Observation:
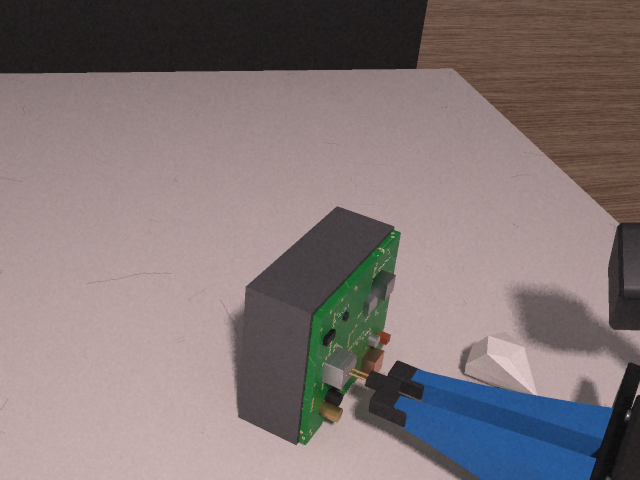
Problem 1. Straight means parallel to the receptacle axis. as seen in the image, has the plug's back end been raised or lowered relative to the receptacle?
it's been raised.
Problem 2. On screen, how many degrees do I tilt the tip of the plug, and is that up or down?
2°, up
